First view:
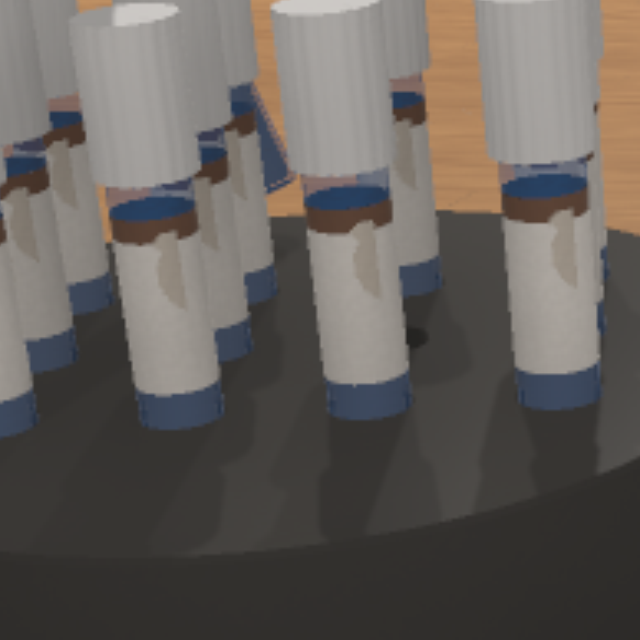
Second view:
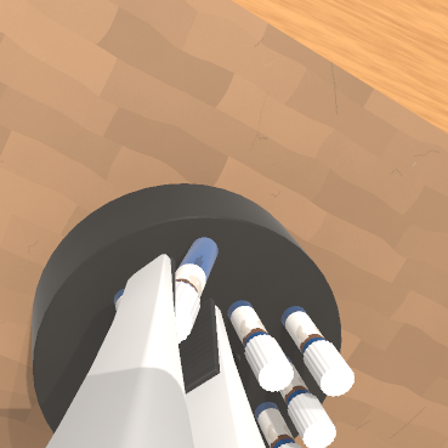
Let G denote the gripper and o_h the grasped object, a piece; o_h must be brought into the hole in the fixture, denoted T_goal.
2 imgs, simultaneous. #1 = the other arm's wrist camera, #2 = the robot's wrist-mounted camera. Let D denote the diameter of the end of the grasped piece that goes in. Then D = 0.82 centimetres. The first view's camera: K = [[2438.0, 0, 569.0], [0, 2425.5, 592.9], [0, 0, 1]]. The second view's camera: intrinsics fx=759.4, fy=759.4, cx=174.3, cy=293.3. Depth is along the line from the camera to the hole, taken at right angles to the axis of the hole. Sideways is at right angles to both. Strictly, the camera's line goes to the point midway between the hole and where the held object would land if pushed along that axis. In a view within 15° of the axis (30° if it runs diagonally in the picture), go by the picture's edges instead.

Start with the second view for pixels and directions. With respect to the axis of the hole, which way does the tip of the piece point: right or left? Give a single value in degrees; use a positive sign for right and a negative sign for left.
+12
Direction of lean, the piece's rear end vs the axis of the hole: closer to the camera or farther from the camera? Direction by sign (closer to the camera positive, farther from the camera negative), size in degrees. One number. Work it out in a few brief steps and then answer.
Tip at x=204, y=250
50 mm back along its center line: x=182, y=295
If it were straight, that would be at x=247, y=327
The difference has a component of 51.4 px closer to the camera
At about 3.6 px/mm, that's 51.4 / 3.6 = 14.3 mm
Its rear end leans asin(14.3 / 50) = 17° that way, so its tip points farther from the camera
So: +17
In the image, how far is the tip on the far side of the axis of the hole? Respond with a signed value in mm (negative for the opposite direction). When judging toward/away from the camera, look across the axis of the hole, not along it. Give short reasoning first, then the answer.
The second view: tip at x=204, y=250, hole at x=227, y=362
The first view: tip at x=267, y=191, hole at x=389, y=340
Let g be the gap along the axis, d the offset away from the second view's camera, and s the offset to the right in the second view
s ≈ 9.3 mm
In the second view it looks -33.3 mm out along the axis: 0.56 g + 0.83 d - 0.03 s = -33.3
In the first view it looks 19.1 mm out along the axis: 0.95 g - 0.29 d + 0.16 s = 19.1
Solving: g = 5.3 mm, d = -43.4 mm
So: -43.4
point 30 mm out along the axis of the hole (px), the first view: x=359, y=57
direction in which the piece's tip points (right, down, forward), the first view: [0.40, 0.87, 0.28]
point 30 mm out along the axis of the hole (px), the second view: x=251, y=412
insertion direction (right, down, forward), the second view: [-0.17, -0.43, 0.89]
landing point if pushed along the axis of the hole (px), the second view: x=201, y=243
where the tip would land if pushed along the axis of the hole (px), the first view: x=272, y=235
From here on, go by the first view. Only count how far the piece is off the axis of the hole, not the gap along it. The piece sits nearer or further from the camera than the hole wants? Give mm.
Further, 43.0 mm.
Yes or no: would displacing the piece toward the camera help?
Yes
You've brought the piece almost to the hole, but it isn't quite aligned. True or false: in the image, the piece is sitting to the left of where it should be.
True
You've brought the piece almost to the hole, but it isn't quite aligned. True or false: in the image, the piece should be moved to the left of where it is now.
False
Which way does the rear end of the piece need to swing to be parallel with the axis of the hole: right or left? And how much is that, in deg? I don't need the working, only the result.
right, 19°
